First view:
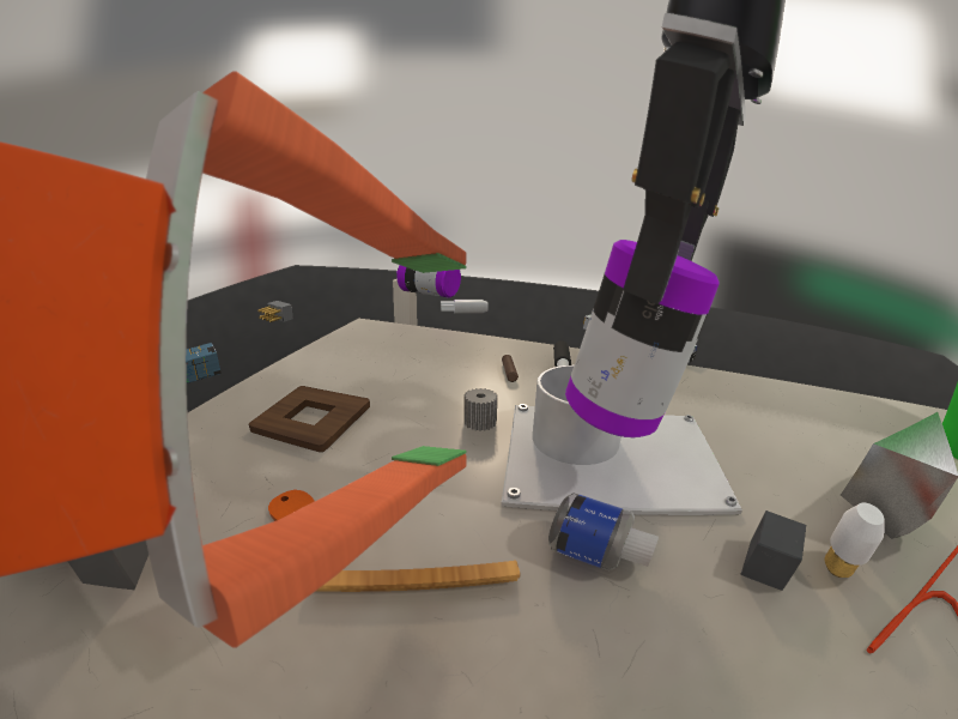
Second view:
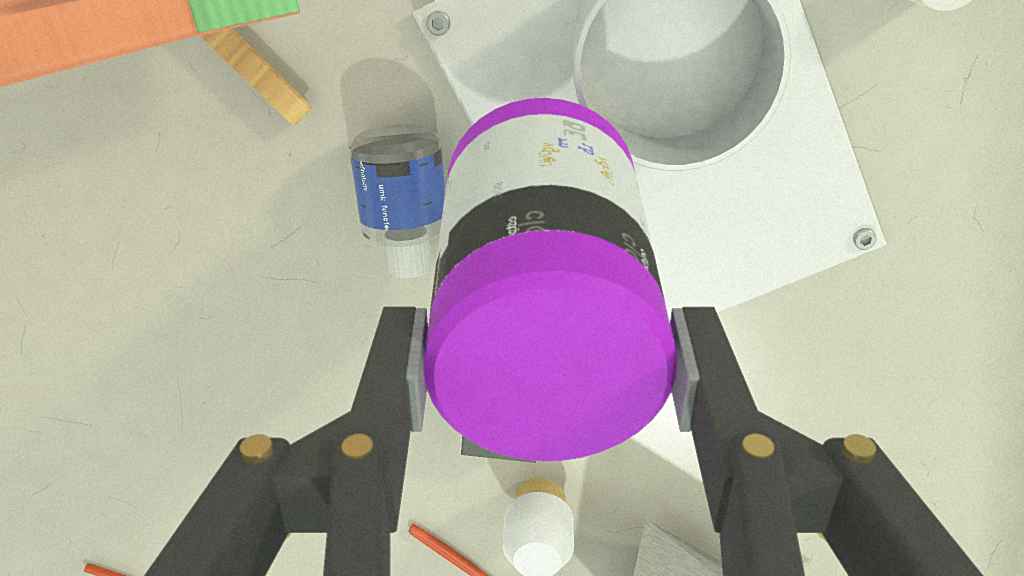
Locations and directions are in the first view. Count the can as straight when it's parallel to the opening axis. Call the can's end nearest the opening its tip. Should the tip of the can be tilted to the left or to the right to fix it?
The tip should be tilted to the right.
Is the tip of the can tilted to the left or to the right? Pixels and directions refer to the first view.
The tip is tilted to the left.
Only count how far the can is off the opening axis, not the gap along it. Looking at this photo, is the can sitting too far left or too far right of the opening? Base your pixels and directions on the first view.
It's sitting too far right.
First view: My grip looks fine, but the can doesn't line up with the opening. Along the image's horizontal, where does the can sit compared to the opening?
To the right of it.
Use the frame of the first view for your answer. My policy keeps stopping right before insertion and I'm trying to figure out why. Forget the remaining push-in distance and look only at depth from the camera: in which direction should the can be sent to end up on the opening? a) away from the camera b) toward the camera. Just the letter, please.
a
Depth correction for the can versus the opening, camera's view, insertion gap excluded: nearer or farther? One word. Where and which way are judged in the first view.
farther
